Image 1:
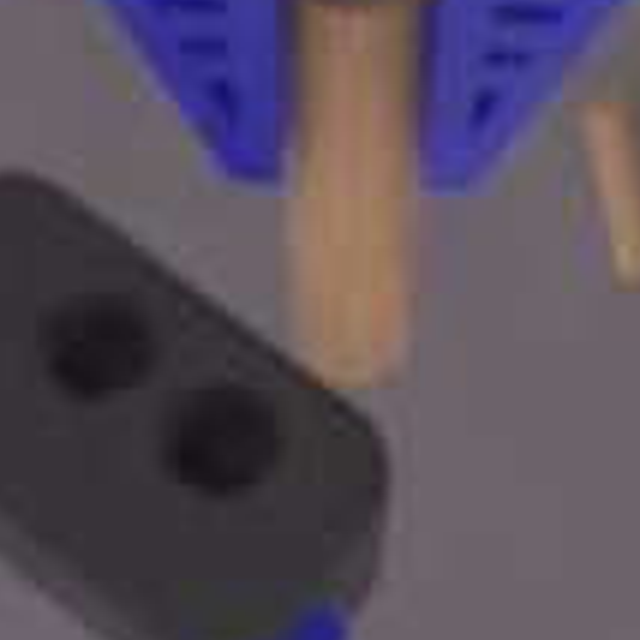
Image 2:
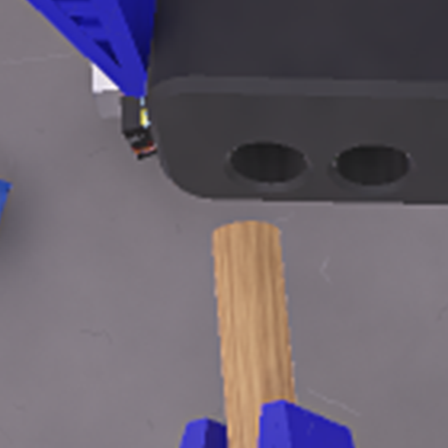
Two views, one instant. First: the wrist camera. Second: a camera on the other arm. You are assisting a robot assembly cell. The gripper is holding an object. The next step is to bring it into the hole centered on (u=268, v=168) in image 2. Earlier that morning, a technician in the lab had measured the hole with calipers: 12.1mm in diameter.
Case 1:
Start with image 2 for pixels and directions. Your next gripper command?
Tilt the object's tail end 8° left and 8° to the near side, pivoting on its tip. Shift the object 3.0 mm right and 16.0 mm to the near side. Then slide it straight in.
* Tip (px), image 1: (351, 336)
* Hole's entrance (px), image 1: (221, 432)
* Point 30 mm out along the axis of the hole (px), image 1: (201, 310)
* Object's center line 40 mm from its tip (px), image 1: (356, 56)
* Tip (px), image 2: (245, 234)
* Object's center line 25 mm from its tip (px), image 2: (258, 374)
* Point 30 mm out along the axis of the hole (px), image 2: (258, 341)
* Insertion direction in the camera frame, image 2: [0.01, -0.92, 0.38]
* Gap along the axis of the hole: 3.2 mm
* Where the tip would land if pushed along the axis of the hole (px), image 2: (246, 218)
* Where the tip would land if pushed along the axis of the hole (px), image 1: (351, 348)
